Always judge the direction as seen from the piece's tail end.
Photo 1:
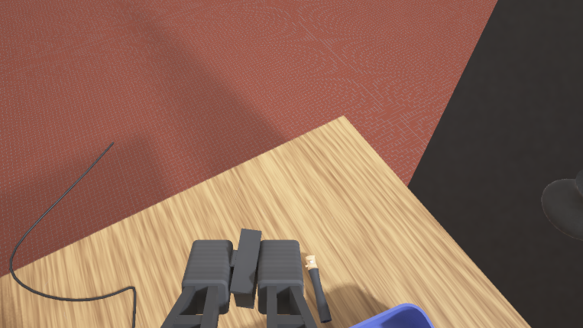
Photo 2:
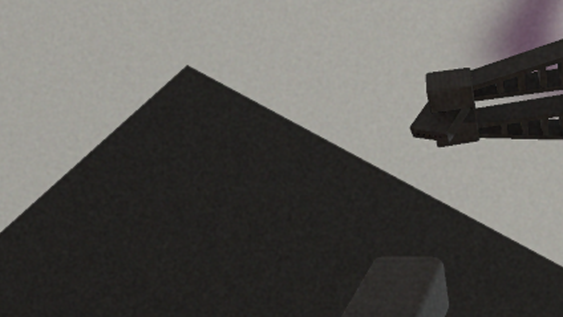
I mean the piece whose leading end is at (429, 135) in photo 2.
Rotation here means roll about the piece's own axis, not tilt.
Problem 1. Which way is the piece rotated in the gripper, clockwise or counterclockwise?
Clockwise
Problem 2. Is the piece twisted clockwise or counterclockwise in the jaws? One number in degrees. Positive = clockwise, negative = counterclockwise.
+8
